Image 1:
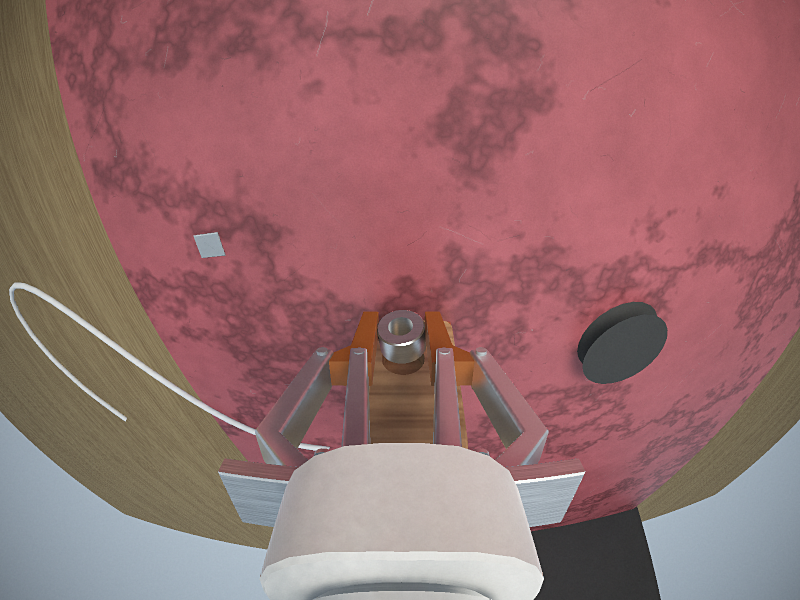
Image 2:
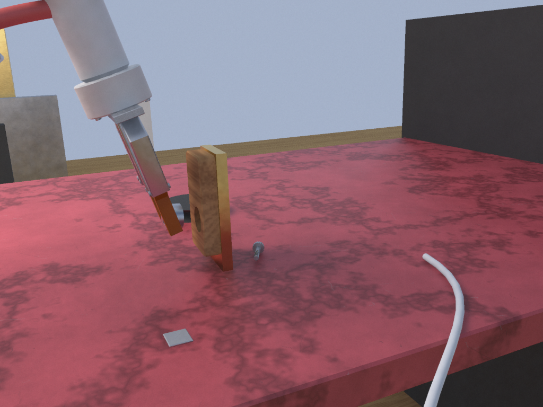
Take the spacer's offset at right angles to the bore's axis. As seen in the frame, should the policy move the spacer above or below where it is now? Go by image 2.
Below
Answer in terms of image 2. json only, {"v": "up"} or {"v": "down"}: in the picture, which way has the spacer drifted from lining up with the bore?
{"v": "up"}
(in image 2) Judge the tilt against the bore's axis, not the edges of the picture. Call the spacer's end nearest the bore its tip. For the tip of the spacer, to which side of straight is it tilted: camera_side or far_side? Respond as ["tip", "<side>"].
["tip", "far_side"]
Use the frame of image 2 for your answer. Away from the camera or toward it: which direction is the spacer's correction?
Away from the camera.
